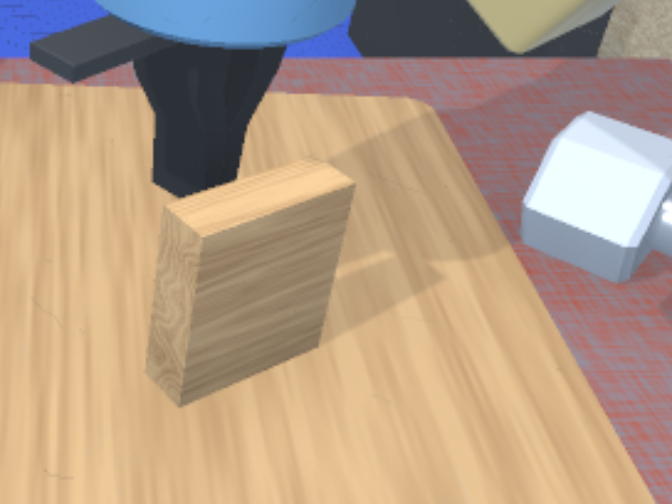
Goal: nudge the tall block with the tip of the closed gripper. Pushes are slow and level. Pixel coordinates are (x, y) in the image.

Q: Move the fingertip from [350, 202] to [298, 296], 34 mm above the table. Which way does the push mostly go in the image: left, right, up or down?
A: down

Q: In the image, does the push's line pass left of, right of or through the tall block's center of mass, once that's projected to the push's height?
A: Right of it

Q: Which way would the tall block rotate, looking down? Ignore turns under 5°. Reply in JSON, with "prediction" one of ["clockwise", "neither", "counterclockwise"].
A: {"prediction": "clockwise"}
